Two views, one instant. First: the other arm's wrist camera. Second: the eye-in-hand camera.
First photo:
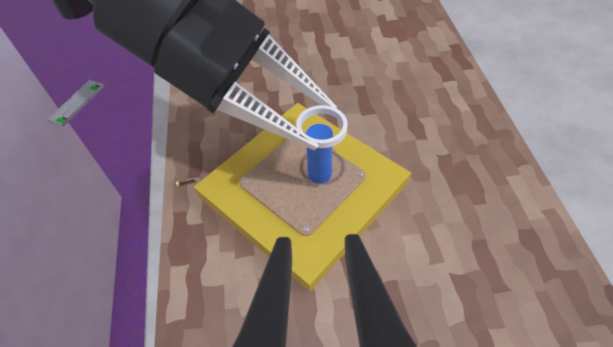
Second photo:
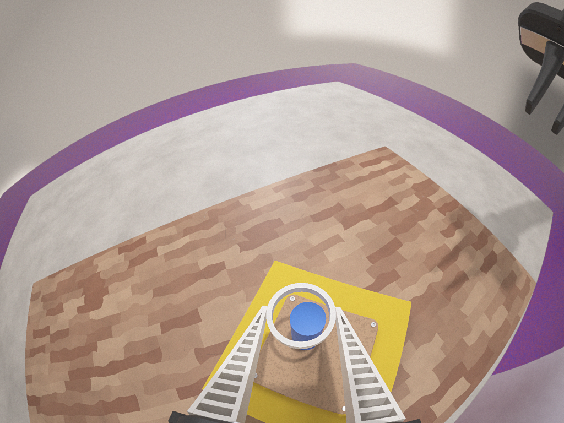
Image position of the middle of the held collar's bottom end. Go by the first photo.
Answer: (321, 128)
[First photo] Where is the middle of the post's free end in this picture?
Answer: (319, 133)
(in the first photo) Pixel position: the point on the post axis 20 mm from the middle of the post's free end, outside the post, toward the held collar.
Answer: (319, 116)
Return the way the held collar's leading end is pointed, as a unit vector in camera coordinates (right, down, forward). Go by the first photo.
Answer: [0.03, 0.59, 0.81]
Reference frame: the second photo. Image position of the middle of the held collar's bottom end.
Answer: (301, 316)
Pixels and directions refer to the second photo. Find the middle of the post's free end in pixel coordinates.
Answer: (308, 318)
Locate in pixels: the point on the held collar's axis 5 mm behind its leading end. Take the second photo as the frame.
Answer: (301, 314)
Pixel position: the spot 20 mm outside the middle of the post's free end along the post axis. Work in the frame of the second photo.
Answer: (309, 307)
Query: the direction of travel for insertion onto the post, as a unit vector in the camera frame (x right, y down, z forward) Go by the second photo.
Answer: [0.06, 0.69, 0.72]
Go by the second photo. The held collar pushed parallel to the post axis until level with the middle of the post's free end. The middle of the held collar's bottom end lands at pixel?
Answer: (301, 317)
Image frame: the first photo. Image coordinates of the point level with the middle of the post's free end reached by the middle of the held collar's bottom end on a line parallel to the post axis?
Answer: (321, 130)
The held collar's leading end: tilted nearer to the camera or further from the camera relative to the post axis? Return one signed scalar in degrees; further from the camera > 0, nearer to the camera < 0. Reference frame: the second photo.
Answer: 0
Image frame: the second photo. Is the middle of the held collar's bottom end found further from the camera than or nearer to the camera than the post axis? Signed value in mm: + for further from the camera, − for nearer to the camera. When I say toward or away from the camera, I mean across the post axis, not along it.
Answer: 0
